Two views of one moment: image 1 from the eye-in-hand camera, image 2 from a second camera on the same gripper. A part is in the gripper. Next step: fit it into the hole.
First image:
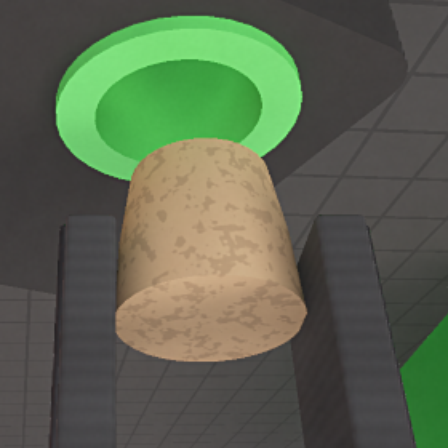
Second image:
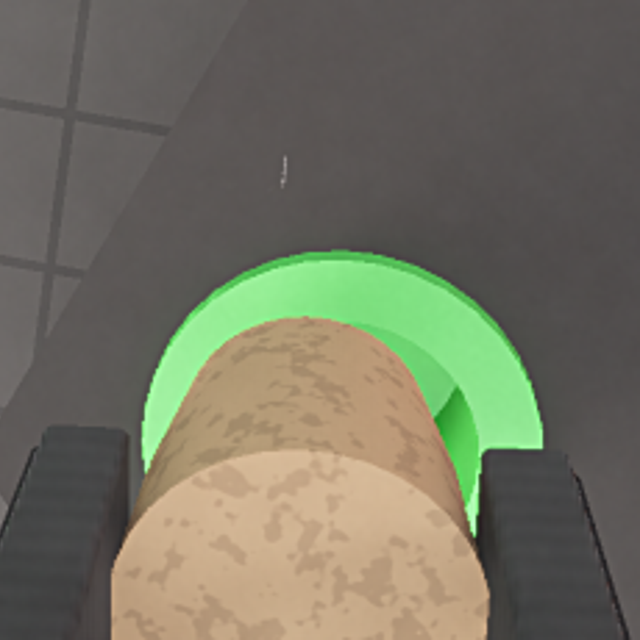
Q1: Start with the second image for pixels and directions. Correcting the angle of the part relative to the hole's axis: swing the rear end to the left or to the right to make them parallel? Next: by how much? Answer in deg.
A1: 3° left

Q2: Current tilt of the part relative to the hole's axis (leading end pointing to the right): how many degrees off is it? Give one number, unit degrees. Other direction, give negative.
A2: -3

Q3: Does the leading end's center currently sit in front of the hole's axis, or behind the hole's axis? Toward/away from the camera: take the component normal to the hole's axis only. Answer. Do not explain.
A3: in front

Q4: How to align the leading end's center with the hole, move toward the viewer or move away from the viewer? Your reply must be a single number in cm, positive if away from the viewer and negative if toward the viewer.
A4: 0.6

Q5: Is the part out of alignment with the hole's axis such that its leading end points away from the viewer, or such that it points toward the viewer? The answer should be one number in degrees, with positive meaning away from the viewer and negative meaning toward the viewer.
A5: -4
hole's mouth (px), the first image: x=178, y=117
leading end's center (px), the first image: x=199, y=182
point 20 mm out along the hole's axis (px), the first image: x=189, y=231
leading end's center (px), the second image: x=305, y=429
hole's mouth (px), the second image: x=340, y=451
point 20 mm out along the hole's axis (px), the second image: x=331, y=580
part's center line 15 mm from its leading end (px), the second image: x=301, y=539
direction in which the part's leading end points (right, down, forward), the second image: [0.04, -0.21, 0.98]
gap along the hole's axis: 0.8 cm
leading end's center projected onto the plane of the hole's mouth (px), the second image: x=310, y=386
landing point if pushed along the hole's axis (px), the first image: x=194, y=140

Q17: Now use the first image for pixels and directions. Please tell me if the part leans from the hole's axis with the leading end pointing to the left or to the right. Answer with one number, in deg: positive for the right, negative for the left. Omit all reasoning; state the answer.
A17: 2

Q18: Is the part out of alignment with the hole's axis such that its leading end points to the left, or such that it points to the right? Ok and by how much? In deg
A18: 2° right

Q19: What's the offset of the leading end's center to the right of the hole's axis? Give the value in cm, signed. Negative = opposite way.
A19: 0.2

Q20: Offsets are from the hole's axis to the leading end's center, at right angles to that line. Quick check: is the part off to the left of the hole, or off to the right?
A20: It's off to the right.

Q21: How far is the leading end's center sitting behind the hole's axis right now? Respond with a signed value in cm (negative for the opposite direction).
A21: 0.6

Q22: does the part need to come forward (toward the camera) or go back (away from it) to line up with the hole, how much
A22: forward, 6 mm
